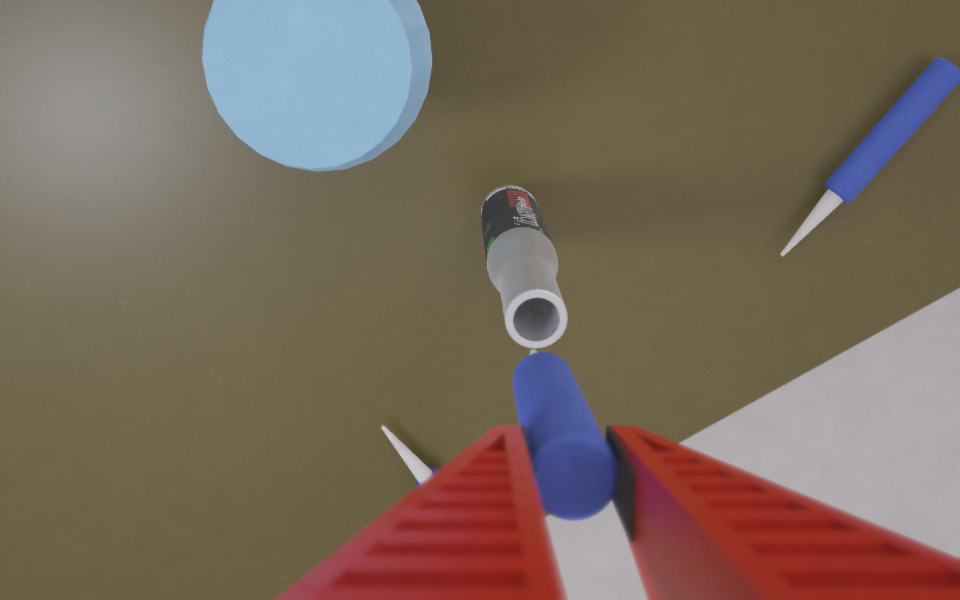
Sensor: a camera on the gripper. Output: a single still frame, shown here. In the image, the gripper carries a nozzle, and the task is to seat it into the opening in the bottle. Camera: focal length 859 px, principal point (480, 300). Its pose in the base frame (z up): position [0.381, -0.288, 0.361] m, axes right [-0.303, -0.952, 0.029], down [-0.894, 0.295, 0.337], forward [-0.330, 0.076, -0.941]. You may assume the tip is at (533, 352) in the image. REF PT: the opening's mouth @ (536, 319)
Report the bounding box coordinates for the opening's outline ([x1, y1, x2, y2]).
[513, 297, 559, 341]
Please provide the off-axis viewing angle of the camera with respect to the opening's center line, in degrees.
22 degrees
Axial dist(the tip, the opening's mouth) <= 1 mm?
no
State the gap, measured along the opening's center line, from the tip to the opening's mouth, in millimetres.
28.7 mm
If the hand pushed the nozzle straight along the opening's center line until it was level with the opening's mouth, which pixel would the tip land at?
(525, 317)
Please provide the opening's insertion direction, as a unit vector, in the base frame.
[0.00, 0.00, -1.00]
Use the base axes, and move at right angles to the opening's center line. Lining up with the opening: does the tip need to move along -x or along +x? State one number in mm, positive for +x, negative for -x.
-1.9
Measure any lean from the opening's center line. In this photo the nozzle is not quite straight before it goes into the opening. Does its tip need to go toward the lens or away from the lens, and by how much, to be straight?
Toward the lens, 12°
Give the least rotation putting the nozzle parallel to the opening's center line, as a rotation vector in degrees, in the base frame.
[-2, -12, 0]
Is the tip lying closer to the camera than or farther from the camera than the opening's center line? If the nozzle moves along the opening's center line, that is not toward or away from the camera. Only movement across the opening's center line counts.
closer
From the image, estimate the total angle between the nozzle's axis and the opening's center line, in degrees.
12 degrees
